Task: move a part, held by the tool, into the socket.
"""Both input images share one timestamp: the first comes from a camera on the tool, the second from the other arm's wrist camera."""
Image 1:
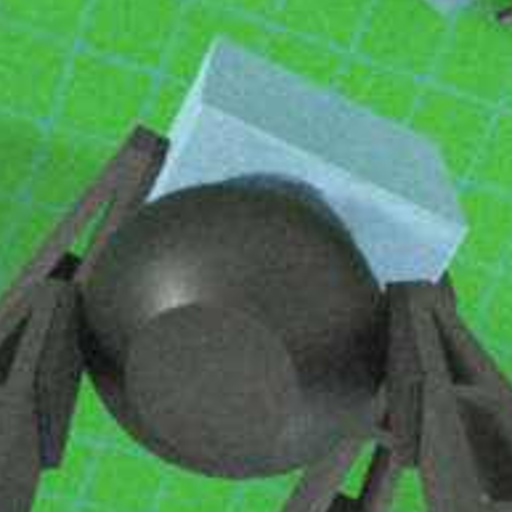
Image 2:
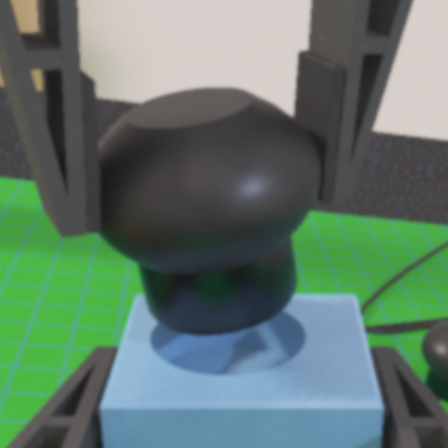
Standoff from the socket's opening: 6.9 mm
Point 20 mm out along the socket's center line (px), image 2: [226, 236]
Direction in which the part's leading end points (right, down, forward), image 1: [0.16, -0.35, 0.92]
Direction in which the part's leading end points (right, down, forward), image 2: [0.14, 0.87, 0.48]
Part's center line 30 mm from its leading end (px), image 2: [195, 145]

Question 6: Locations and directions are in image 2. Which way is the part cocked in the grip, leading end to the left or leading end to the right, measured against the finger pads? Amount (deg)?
Right, 11 degrees
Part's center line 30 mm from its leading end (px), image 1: [222, 355]
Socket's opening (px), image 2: [228, 335]
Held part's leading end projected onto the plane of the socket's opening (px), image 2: [223, 328]
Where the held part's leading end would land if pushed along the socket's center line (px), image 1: [265, 244]

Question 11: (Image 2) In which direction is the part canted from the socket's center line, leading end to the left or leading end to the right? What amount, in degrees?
Right, 8 degrees

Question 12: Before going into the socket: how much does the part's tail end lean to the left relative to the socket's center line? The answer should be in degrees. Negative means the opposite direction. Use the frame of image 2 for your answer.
8
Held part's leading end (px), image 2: [223, 296]
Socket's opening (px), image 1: [263, 260]
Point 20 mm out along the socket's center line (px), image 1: [259, 316]
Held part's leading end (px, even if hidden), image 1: [264, 262]

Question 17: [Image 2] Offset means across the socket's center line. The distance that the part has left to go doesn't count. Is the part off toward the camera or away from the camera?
away from the camera

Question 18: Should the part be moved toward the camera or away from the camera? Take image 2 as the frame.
toward the camera

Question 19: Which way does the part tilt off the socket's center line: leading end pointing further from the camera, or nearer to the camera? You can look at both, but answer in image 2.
Further

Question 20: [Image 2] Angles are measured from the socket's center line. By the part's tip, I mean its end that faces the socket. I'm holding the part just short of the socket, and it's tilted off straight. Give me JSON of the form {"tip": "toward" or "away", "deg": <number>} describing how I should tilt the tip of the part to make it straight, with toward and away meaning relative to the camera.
{"tip": "toward", "deg": 4}

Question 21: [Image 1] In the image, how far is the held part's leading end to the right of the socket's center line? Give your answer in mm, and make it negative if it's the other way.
0.1

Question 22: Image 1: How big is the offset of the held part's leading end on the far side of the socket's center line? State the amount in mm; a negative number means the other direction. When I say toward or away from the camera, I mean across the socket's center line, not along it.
-2.7

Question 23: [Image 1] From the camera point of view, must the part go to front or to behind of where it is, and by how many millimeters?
To behind, 2.7 mm

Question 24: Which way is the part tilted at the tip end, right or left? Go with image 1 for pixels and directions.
Right
